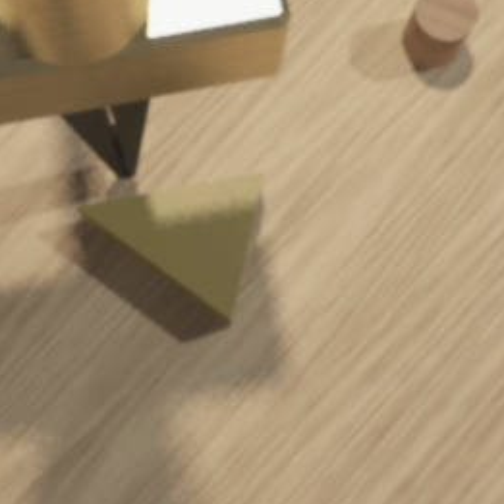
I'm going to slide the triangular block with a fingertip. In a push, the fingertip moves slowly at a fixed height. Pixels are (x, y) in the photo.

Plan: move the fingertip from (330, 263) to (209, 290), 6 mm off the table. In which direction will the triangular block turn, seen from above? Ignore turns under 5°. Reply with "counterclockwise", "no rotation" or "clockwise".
clockwise
